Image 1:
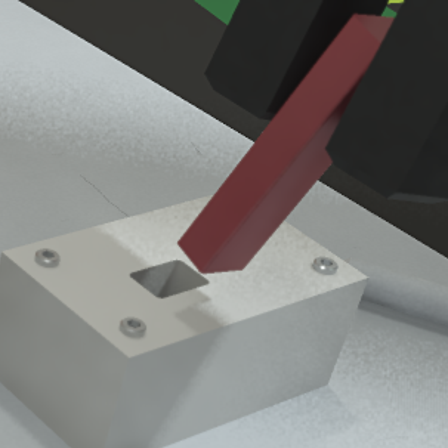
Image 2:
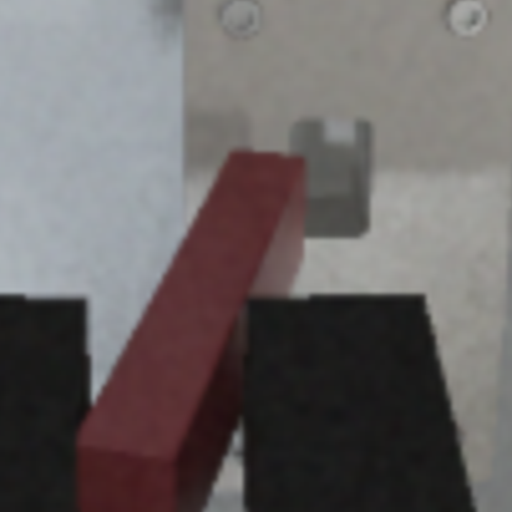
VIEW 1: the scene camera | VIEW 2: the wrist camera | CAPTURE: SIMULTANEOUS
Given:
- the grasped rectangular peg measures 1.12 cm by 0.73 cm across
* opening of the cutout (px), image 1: (169, 278)
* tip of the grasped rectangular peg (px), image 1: (210, 256)
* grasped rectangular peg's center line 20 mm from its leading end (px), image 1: (284, 164)
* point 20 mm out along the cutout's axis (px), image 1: (199, 174)
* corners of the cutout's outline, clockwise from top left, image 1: (126, 274), (179, 258), (212, 283), (159, 299)
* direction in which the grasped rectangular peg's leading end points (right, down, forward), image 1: [-0.42, 0.64, 0.64]
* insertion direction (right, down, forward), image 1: [-0.12, 0.78, 0.61]
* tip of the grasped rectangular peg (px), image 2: (267, 205)
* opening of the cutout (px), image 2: (330, 179)
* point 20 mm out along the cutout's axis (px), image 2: (355, 244)
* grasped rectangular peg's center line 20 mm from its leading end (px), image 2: (215, 319)
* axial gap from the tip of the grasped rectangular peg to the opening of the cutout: 9 mm
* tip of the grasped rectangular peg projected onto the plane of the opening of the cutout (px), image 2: (261, 179)
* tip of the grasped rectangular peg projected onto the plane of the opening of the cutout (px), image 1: (197, 299)
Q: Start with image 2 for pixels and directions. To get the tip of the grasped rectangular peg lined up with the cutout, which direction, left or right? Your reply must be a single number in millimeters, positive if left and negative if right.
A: -7
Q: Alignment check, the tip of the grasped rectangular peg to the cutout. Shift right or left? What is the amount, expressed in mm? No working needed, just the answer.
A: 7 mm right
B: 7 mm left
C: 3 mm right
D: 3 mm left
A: A
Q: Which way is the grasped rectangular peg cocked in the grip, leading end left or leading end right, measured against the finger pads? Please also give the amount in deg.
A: right, 16 deg
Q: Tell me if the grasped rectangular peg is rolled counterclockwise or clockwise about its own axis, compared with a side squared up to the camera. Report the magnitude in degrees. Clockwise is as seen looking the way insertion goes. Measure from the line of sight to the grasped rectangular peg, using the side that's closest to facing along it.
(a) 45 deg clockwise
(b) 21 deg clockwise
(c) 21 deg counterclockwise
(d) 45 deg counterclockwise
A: c
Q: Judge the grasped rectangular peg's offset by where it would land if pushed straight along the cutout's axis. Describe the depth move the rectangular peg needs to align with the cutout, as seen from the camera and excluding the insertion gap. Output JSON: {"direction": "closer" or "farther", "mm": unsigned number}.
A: {"direction": "farther", "mm": 2}
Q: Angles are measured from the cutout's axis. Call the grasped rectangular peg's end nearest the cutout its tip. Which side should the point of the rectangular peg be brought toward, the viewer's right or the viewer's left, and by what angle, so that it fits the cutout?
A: The viewer's left, 18°
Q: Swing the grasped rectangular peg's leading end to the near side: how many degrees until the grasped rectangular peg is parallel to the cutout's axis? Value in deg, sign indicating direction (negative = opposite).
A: -6
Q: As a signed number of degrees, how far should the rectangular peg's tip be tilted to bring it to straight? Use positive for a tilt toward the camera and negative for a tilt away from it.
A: -6°
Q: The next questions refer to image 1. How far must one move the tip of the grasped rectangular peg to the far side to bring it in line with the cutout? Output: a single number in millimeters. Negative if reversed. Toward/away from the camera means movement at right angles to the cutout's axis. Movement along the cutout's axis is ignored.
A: 4
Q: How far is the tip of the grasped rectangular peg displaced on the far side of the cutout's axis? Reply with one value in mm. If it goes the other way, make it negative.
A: -4
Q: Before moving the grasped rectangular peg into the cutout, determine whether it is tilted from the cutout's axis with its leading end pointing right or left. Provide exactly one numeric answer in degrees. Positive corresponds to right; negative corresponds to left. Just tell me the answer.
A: -19
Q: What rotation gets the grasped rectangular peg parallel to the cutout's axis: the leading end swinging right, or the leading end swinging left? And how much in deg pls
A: right, 19 deg
